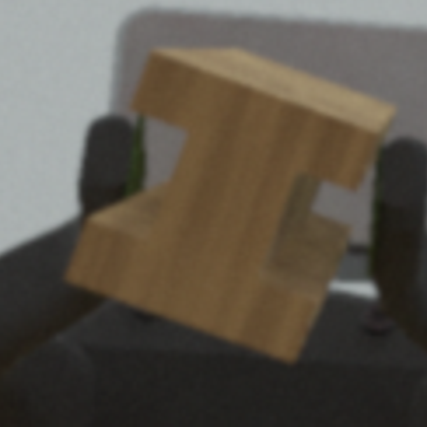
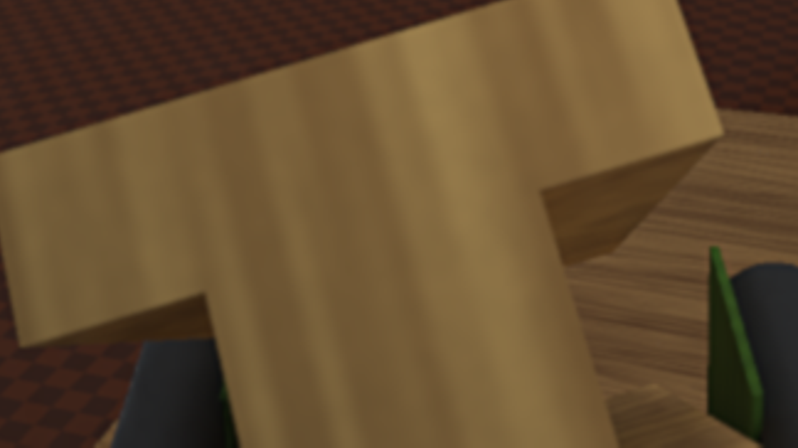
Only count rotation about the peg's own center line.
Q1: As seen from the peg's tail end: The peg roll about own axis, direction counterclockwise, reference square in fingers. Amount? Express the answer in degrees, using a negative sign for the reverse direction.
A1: 15

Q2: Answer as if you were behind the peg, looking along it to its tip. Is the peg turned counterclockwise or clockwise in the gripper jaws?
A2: Counterclockwise

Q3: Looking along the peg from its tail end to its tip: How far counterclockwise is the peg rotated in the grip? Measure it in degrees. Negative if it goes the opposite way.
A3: 15

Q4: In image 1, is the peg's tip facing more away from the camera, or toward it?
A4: Toward

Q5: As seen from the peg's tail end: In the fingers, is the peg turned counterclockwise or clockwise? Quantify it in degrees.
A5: 15° counterclockwise
